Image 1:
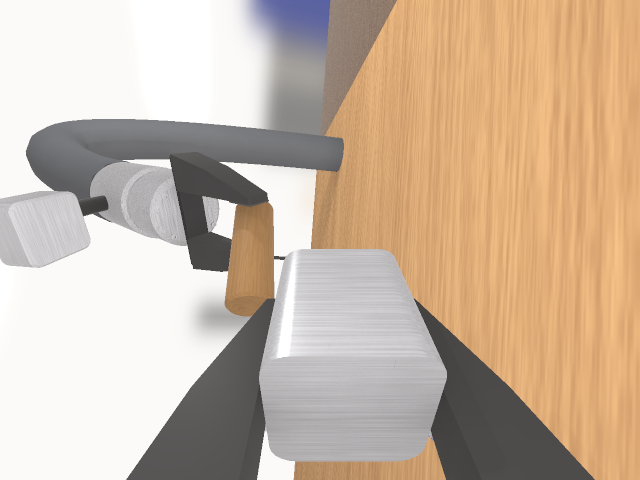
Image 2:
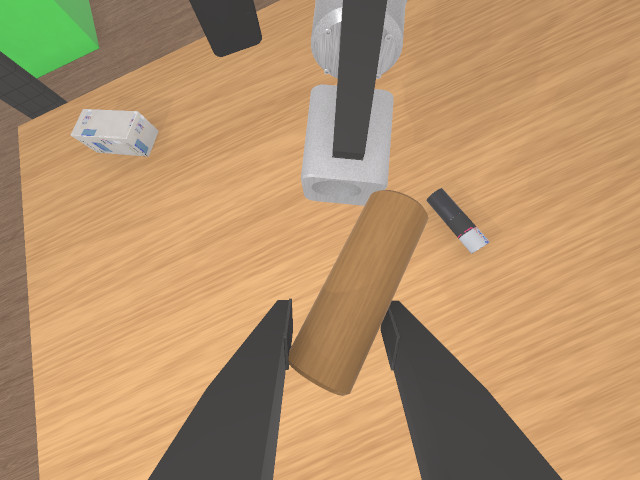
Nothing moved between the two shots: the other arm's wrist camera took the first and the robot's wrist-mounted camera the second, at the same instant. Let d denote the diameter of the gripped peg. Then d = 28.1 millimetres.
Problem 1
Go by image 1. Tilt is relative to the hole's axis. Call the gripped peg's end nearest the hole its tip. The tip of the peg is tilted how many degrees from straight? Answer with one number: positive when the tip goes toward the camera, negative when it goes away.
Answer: -20.6°

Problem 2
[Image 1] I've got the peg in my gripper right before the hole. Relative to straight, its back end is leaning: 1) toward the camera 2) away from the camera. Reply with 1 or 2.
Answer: 1

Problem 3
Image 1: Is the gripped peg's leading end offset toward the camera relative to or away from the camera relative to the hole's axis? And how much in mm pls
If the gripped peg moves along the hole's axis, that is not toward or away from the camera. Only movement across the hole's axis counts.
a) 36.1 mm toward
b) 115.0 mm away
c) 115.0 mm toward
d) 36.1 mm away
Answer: d

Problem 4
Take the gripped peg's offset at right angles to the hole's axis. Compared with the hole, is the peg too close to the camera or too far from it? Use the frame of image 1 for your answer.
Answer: Too far

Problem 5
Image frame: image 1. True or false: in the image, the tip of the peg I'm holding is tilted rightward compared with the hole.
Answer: True
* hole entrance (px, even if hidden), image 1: x=326, y=288
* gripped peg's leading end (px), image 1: x=249, y=306
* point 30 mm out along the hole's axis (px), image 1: x=325, y=255
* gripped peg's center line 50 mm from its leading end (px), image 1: x=253, y=240
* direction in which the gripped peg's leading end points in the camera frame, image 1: [0.11, 0.76, -0.64]
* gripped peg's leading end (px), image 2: x=398, y=206
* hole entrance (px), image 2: x=336, y=189
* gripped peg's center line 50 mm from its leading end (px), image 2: x=350, y=305
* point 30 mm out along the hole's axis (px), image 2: x=331, y=237
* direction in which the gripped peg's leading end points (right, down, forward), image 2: [0.47, -0.85, 0.24]
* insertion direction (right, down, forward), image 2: [0.10, -0.98, 0.14]
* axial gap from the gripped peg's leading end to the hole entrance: 19.7 mm
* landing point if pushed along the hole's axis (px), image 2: x=401, y=165
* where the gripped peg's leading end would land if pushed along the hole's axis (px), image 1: x=241, y=332

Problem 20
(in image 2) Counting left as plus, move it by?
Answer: 33.3 mm
